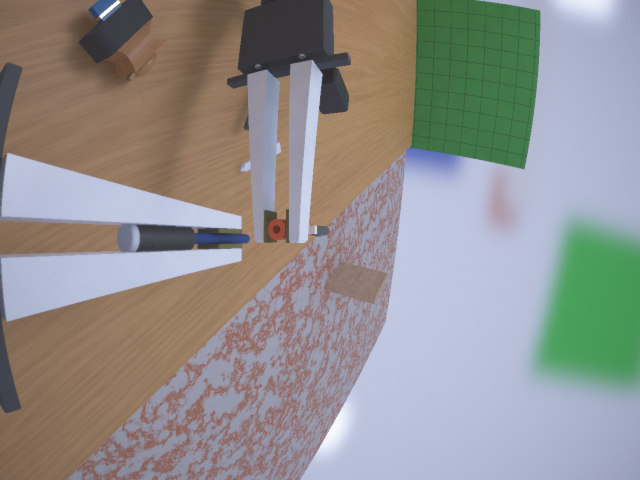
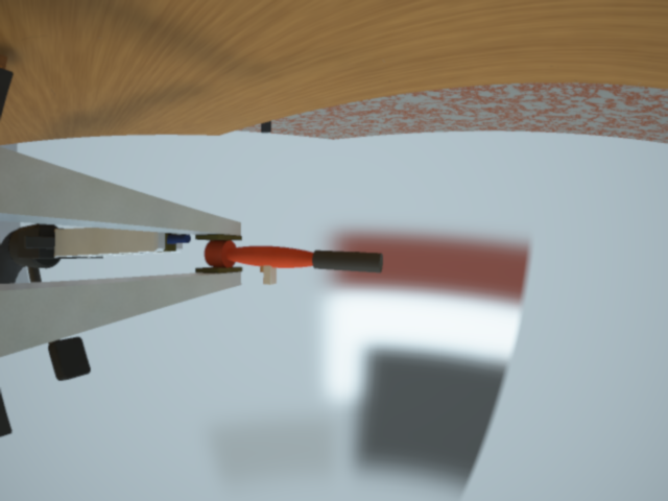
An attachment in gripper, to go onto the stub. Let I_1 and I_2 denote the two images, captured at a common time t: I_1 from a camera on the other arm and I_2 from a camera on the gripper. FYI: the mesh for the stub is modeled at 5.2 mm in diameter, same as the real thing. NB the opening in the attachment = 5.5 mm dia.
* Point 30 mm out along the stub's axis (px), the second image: (230, 236)
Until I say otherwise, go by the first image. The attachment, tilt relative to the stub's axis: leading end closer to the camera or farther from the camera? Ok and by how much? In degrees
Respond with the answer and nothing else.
3° farther
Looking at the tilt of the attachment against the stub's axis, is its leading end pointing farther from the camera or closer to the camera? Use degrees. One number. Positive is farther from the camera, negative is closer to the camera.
+3
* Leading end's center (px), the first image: (276, 229)
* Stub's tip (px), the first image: (246, 238)
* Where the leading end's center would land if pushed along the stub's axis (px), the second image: (180, 253)
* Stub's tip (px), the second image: (188, 238)
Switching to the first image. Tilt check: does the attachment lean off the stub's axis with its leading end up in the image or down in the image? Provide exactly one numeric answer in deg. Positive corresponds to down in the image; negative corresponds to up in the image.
+1
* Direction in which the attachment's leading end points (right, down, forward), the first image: [-0.38, 0.02, -0.93]
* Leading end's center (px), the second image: (212, 253)
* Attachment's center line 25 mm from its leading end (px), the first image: (294, 229)
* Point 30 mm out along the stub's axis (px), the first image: (270, 238)
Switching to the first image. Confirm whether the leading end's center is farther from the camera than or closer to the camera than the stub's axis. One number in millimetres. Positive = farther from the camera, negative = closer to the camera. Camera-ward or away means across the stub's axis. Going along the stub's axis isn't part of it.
-8.1
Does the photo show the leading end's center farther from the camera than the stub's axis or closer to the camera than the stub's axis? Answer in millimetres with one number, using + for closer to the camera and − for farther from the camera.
+8.1
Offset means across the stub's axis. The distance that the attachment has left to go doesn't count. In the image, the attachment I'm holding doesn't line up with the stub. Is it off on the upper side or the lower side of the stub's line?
upper
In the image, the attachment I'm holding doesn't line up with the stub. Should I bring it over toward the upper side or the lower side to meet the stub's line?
lower
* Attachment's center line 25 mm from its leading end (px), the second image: (253, 255)
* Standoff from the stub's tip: 22.5 mm
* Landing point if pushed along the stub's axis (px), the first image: (258, 228)
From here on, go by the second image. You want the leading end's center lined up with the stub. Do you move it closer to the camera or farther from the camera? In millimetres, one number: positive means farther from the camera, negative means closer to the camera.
+6.3
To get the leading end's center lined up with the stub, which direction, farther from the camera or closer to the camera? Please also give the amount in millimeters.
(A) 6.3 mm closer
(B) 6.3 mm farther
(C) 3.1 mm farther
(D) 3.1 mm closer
B
